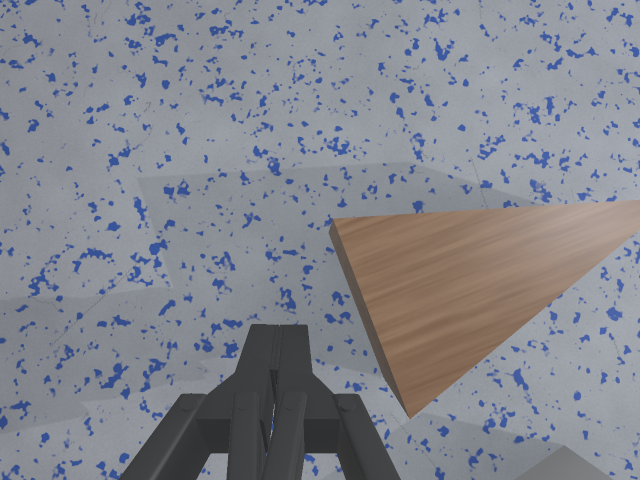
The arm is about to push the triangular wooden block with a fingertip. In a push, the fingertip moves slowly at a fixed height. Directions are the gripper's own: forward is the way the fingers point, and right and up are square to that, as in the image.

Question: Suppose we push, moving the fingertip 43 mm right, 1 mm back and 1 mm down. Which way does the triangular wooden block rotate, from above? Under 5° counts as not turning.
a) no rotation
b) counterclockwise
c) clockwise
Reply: b

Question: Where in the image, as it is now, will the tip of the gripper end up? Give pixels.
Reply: [397, 347]
